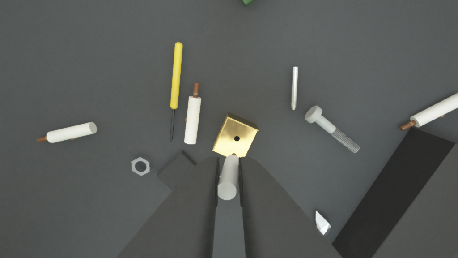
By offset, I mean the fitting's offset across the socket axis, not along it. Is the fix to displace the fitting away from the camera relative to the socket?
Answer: No
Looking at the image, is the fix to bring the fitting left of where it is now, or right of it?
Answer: The fix is to bring it right.
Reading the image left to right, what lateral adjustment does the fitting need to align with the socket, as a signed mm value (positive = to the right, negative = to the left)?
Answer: +2 mm
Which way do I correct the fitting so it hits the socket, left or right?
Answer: right
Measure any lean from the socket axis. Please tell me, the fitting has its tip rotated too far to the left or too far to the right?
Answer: Too far to the right.
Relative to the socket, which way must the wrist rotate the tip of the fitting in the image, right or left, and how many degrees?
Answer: Left, 4 degrees
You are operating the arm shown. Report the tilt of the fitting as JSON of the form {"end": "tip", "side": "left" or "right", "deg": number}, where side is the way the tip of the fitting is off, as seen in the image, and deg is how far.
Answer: {"end": "tip", "side": "right", "deg": 4}
